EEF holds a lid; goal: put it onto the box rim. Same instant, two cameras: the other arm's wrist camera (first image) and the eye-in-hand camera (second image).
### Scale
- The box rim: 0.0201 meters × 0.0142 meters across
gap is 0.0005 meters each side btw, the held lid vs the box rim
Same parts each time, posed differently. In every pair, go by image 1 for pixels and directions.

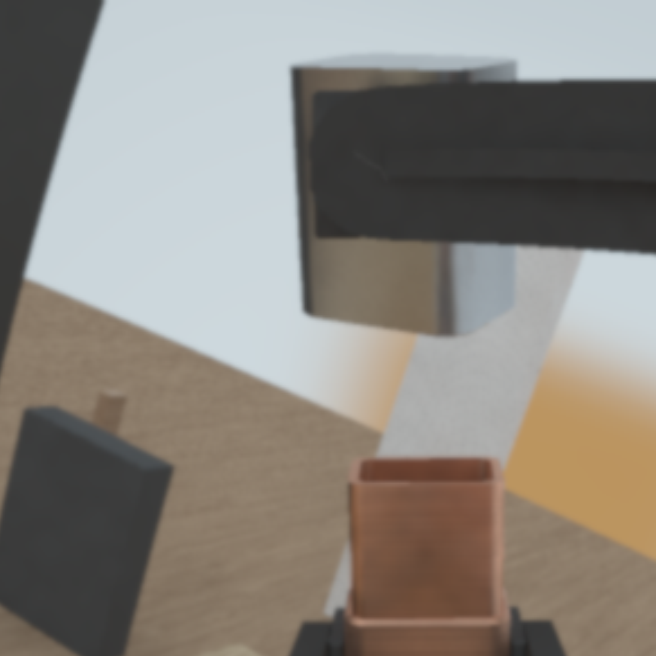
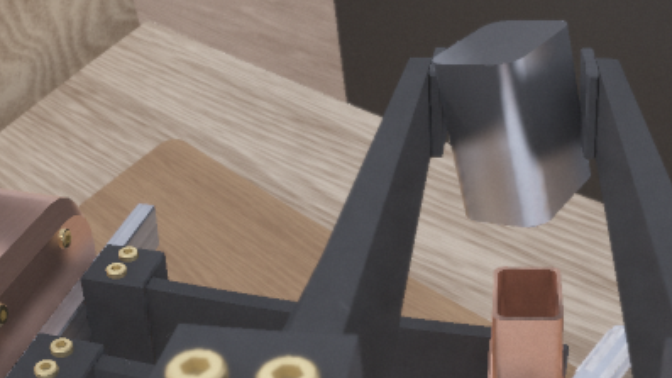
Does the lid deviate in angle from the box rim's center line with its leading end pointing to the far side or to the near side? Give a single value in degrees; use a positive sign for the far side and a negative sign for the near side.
10
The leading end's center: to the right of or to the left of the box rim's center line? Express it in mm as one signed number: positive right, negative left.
-2.1
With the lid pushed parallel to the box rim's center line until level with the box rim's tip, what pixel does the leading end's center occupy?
(410, 469)
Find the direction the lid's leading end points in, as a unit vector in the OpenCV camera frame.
[0.02, 0.85, 0.53]

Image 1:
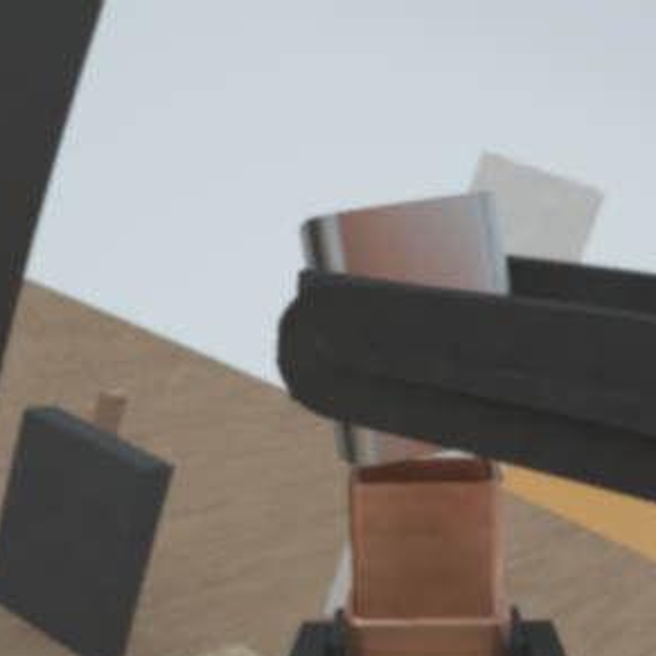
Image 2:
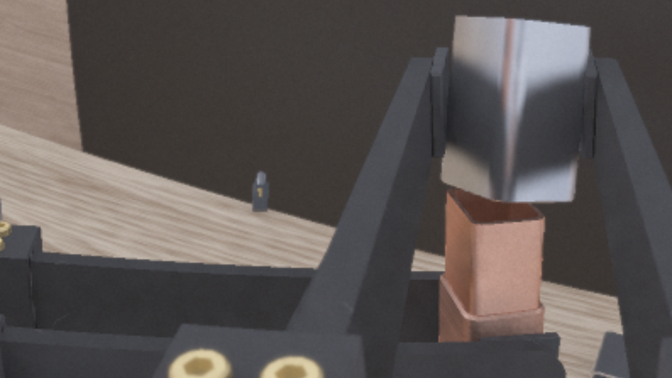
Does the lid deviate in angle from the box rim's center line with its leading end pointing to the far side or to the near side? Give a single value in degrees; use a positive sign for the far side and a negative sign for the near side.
-6
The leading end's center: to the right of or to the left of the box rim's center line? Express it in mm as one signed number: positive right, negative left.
0.9
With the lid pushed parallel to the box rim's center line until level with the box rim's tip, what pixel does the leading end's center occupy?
(433, 466)
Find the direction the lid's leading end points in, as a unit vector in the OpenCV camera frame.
[0.16, 0.95, 0.27]

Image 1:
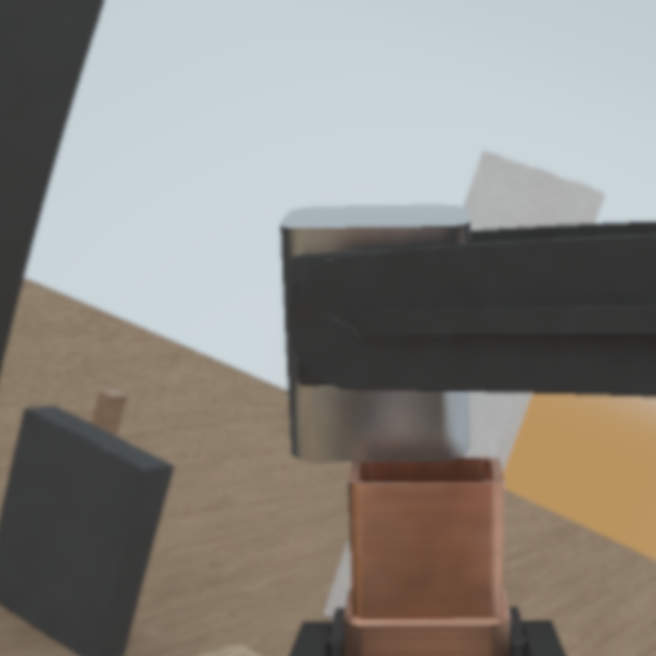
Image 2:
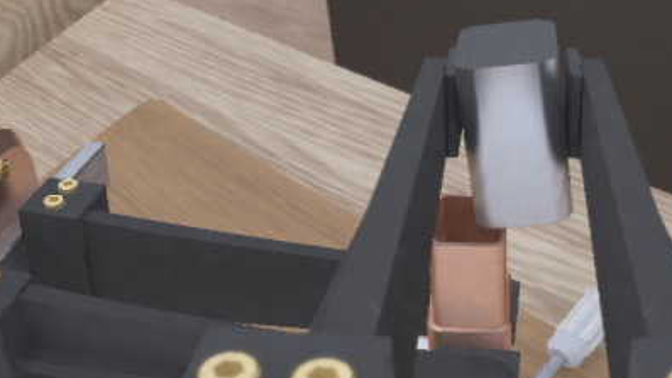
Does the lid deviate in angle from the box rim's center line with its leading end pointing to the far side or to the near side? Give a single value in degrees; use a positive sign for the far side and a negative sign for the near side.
7
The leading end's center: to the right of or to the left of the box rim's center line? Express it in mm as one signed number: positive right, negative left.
-6.1
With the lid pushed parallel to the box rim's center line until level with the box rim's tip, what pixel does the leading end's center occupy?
(381, 451)
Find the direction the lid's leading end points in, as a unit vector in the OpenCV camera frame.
[0.01, 0.88, 0.48]

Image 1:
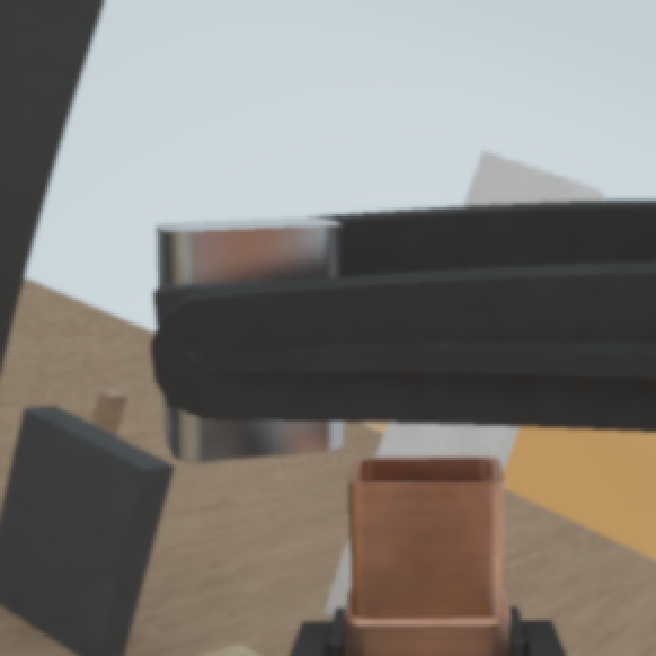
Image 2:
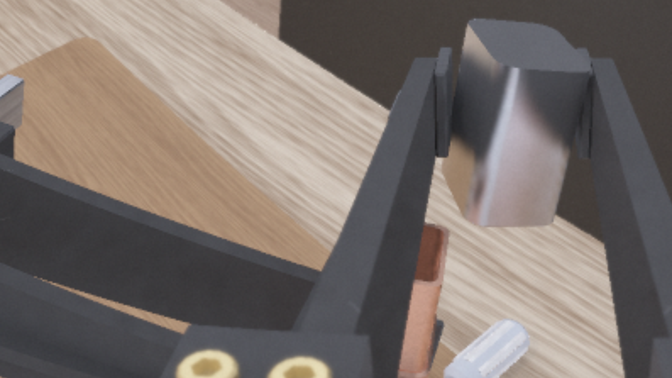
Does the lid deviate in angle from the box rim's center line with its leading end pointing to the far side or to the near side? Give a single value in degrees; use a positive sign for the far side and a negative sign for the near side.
1
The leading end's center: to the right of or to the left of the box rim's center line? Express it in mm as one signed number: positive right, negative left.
-24.0
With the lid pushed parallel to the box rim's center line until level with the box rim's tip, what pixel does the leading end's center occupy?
(251, 445)
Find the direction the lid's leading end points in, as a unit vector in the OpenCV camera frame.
[-0.01, 0.92, 0.40]
